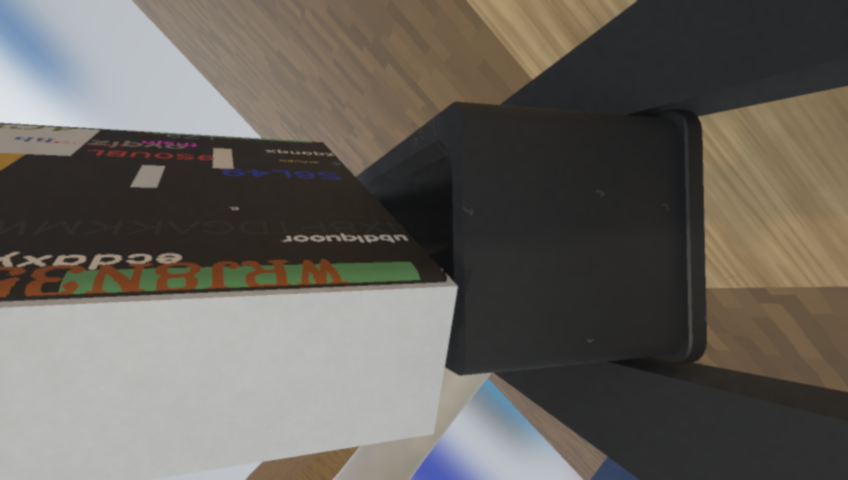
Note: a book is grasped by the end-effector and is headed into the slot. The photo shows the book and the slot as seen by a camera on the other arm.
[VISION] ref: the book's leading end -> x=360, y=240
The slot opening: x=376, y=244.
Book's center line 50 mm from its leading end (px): x=63, y=243
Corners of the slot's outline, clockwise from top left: x=343, y=204, x=446, y=148, x=449, y=330, x=344, y=288
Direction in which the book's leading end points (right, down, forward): [0.93, -0.01, 0.37]
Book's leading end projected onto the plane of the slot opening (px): x=389, y=240
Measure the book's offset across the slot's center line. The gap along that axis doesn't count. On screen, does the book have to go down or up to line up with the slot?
Down
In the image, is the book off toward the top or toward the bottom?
Top
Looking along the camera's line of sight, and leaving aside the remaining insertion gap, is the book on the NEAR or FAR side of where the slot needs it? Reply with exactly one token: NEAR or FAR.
NEAR
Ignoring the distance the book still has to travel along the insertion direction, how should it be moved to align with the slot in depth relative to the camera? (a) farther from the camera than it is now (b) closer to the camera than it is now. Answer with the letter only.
a
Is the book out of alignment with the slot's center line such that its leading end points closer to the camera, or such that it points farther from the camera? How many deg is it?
Farther, 3°
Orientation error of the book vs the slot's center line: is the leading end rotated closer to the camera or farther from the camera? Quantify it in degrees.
Farther, 3°
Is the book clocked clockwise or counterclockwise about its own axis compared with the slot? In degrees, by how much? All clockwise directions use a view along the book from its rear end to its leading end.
Clockwise, 22°
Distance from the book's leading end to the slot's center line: 11.1 mm
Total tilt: 3°
